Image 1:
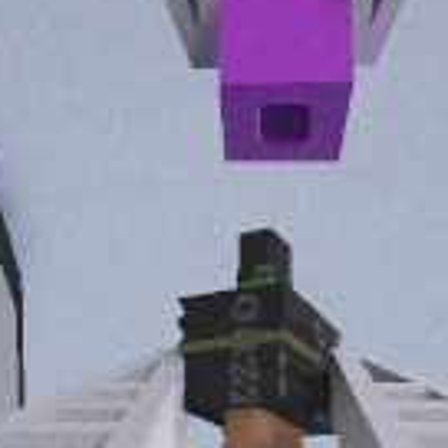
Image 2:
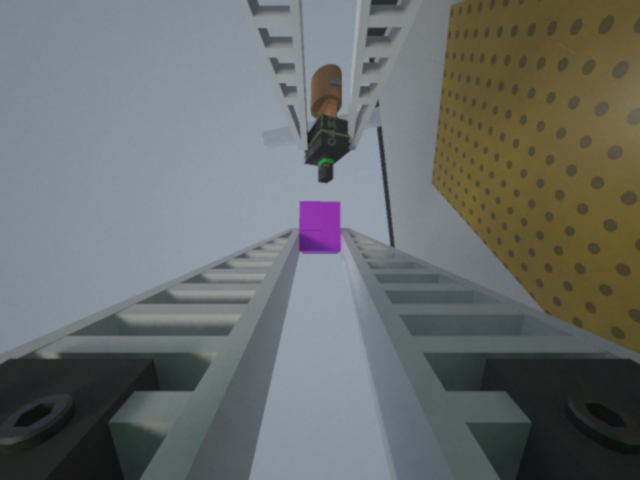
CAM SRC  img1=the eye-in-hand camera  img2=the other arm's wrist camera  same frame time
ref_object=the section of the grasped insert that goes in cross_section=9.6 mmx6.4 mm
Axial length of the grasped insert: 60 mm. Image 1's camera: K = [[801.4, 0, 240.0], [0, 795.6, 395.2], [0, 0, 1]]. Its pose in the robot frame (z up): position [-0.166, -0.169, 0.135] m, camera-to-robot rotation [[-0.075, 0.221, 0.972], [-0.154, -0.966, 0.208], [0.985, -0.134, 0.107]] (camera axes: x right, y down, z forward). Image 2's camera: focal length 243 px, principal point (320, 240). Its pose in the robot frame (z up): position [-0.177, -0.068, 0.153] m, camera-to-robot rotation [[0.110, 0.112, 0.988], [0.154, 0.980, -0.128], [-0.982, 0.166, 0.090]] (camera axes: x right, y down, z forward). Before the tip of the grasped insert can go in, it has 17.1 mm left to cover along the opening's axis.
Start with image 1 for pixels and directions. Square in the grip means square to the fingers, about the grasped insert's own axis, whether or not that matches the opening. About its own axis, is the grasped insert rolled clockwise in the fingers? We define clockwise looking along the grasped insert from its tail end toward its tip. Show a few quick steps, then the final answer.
Across its tip, its midline runs from (248, 245) to (282, 238)
Square in the fingers, that would run from (247, 242) to (284, 242)
So it's rolled about 24° anticlockwise
Final answer: no
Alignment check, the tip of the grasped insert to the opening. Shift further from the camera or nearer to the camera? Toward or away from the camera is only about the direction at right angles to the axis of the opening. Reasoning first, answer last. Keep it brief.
Image 1: tip at (265, 242), opening at (283, 125)
Image 2: tip at (325, 180), opening at (320, 207)
Let g be the gap along the axis, d the offset away from image 1's camera, and s the offset to the right in image 1
s ≈ -3.0 mm
In image 1 it looks 18.1 mm out along the axis: 0.85 g + 0.52 d + 0.01 s = 18.1
In image 2 it looks 14.9 mm out along the axis: 0.97 g - 0.24 d = 14.9
Solving: g = 17.1 mm, d = 6.9 mm
Final answer: nearer
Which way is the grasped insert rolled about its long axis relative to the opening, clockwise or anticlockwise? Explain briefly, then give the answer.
Across its tip, its midline runs from (248, 245) to (282, 238)
Matched to the opening, that would run from (247, 242) to (284, 242)
So it's rolled about 24° anticlockwise
Final answer: anticlockwise
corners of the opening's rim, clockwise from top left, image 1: (259, 106), (310, 105), (306, 143), (259, 144)
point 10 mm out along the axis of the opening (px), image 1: (284, 182)
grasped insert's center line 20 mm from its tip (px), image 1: (265, 358)
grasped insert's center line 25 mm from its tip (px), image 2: (325, 137)
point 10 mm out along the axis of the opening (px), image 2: (320, 188)
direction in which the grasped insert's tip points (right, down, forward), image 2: [-0.01, 1.00, -0.08]
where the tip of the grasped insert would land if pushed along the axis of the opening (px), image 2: (325, 210)
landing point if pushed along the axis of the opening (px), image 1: (265, 148)
